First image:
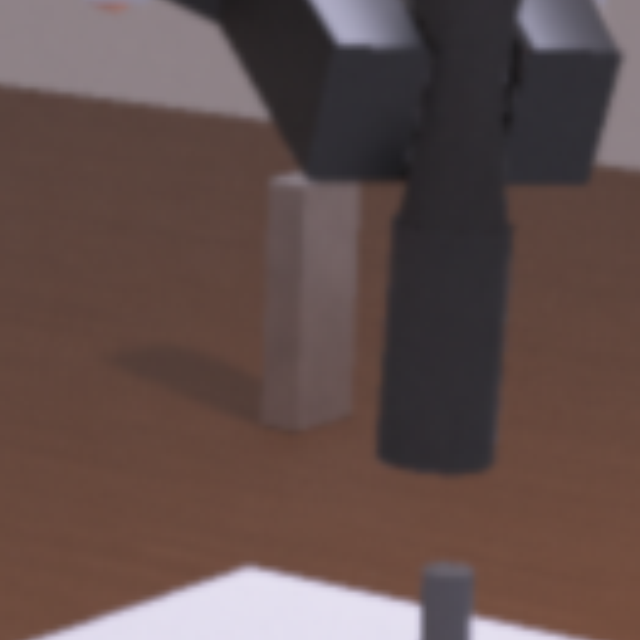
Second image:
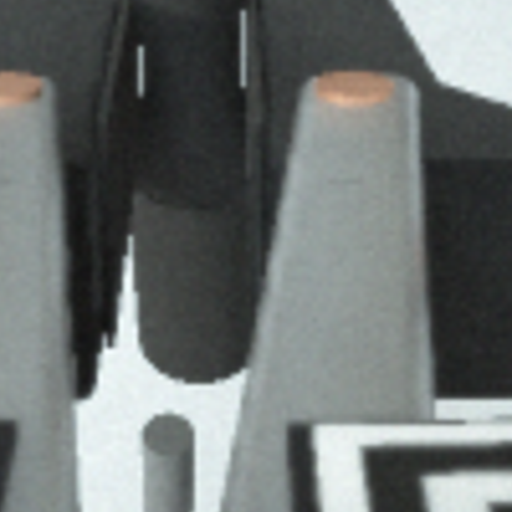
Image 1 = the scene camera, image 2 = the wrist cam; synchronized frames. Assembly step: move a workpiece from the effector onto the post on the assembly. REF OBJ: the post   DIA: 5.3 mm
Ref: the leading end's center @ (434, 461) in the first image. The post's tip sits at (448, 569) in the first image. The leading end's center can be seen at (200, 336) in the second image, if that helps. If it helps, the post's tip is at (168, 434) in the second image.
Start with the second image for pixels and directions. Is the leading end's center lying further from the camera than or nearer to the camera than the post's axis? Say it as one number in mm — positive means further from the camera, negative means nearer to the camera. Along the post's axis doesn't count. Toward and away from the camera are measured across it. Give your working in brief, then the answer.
The second image: leading end at (200, 336), post at (168, 434)
The first image: leading end at (434, 461), post at (448, 569)
Let g be the gap along the axis, d the offset away from the second image's camera, and s the offset to the right in the second image
s ≈ 3.0 mm
In the second image it looks 9.3 mm out along the axis: 0.58 g + 0.82 d - 0.01 s = 9.3
In the first image it looks 10.6 mm out along the axis: 0.96 g - 0.25 d - 0.1 s = 10.6
Solving: g = 12.1 mm, d = 2.8 mm
Answer: 2.8
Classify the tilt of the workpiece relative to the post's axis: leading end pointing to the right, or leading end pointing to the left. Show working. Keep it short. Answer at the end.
Leading end at (200, 336)
30 mm back along its center line: (192, 107)
If it were straight, that would be at (206, 107)
The difference has a component of 13.3 px to the left
At about 12.21 px/mm, that's 13.3 / 12.21 = 1.1 mm
Its rear end leans asin(1.1 / 30) = 2° that way, so its leading end points to the right
Answer: Right
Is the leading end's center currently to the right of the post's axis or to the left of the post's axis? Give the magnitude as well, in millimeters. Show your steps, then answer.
Leading end at (200, 336), post at (168, 434)
Gap along the axis ≈ 12.0 mm
Pushed straight on, it lands at (199, 410)
Its miss has a component of 30.5 px to the right
Scale that way ≈ 10.08 px/mm
Offset = 30.5 / 10.08 = 3.0 mm
Answer: 3.0 mm right
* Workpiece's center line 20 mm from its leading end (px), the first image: (450, 261)
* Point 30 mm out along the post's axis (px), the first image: (460, 275)
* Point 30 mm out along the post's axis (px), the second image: (168, 232)
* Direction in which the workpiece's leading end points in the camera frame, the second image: [0.02, 0.74, 0.67]
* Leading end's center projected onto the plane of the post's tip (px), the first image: (429, 579)
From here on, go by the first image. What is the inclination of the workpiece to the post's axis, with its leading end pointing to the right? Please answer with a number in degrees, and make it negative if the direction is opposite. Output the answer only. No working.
-2
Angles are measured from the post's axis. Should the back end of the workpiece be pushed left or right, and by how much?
Left, 2°
